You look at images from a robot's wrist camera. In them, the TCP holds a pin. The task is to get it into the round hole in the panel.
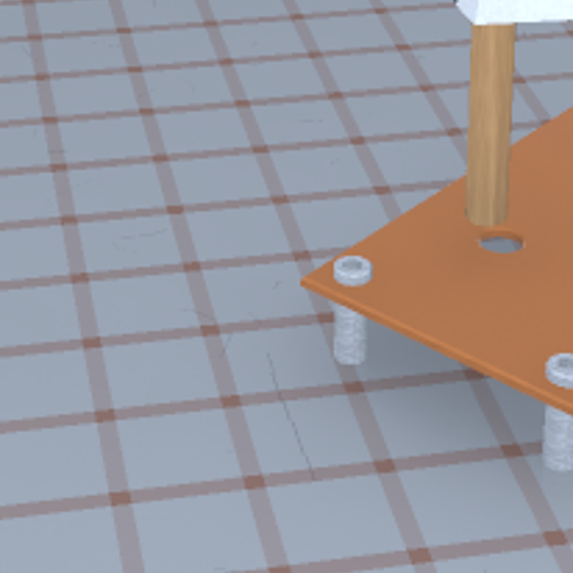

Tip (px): [486, 215]
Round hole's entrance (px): [501, 239]
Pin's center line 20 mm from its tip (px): [490, 100]
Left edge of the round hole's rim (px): [479, 237]
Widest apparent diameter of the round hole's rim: 44 px
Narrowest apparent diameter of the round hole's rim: 23 px
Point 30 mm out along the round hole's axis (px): [513, 66]
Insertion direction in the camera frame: [0.00, 0.91, 0.42]

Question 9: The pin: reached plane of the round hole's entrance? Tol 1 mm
No
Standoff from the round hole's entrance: 5.1 mm
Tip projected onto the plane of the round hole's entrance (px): [484, 243]
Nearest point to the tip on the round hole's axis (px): [503, 211]

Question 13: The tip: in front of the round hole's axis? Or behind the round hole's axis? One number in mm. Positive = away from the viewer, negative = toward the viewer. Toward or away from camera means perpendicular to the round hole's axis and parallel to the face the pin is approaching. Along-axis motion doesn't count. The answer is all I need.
-1.5
